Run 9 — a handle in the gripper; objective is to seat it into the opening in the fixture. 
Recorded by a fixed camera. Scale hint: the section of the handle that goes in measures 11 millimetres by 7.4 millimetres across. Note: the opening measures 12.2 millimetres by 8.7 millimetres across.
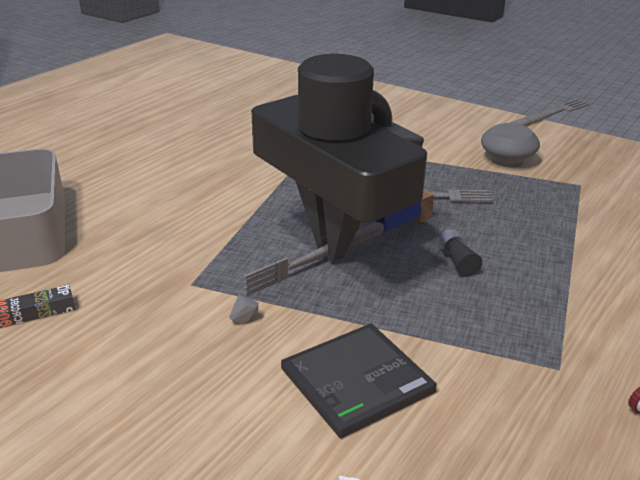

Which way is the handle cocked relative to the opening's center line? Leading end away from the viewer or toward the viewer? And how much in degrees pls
0.0°
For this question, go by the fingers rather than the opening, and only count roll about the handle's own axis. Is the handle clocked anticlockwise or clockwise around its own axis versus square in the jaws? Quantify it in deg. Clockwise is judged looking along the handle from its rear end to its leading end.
Hard to tell from this view: somewhere between 11.0° clockwise and 19.0° anticlockwise. A closer look or another angle would help.
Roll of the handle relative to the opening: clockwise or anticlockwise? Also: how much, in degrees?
Hard to tell from this view: probably between 19.0° clockwise and 11.0° anticlockwise. A closer look or another angle would help.
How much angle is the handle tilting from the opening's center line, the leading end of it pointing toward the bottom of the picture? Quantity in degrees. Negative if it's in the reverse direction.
0.0
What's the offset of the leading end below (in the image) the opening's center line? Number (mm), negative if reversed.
6
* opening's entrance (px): x=380, y=220
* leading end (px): x=382, y=226
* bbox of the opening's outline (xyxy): [377, 213, 384, 226]
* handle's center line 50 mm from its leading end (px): x=335, y=246
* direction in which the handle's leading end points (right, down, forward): [0.79, -0.33, 0.52]
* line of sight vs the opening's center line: 53.3°
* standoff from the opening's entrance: 1 mm
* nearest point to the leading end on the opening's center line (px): x=380, y=220
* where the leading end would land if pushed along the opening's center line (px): x=383, y=226
